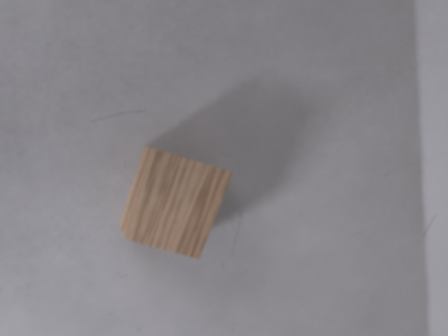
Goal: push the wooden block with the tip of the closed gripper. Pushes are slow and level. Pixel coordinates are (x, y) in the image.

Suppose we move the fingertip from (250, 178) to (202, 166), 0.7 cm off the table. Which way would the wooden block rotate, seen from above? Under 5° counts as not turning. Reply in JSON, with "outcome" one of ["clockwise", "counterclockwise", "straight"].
{"outcome": "counterclockwise"}
